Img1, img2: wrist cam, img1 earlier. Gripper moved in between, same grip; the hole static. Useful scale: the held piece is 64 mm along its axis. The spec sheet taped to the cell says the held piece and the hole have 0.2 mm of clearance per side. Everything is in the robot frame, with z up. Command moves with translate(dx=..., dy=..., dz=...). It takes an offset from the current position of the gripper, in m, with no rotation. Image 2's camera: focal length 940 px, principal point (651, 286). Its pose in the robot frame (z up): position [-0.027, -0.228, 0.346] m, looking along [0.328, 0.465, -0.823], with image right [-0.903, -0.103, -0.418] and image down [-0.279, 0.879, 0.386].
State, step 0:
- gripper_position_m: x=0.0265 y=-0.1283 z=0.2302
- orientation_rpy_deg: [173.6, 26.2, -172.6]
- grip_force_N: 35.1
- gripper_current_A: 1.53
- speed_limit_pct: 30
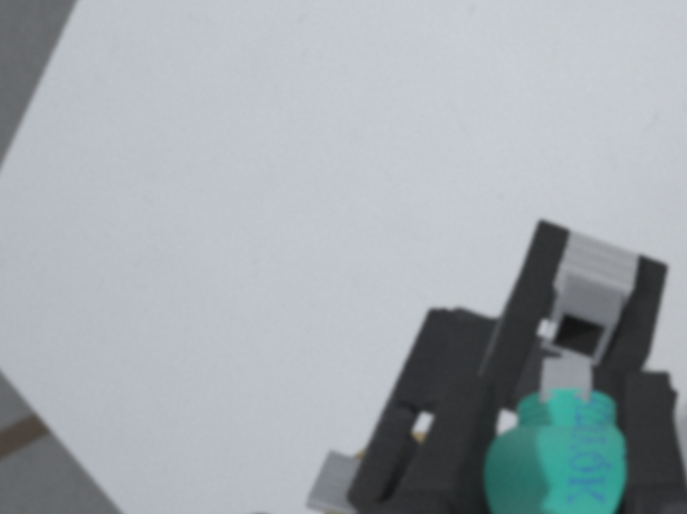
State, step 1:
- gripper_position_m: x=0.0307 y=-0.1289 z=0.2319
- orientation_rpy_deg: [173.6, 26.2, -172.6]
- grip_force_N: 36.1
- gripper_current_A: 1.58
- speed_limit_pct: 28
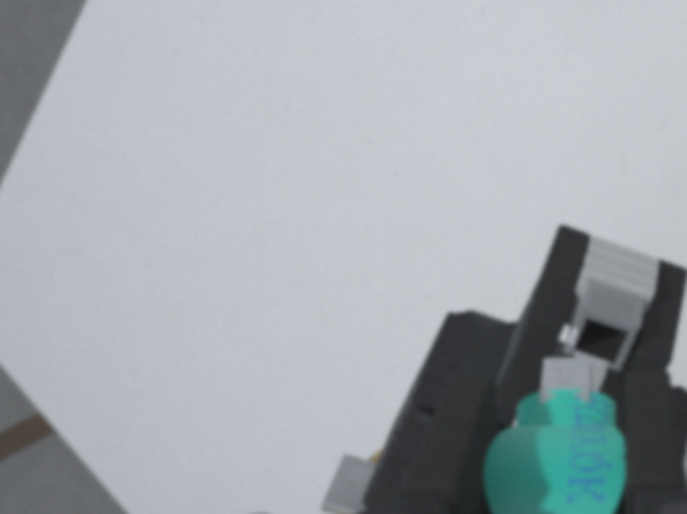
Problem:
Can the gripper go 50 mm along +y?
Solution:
translate(dx=0.0000, dy=0.0500, dz=0.0000)
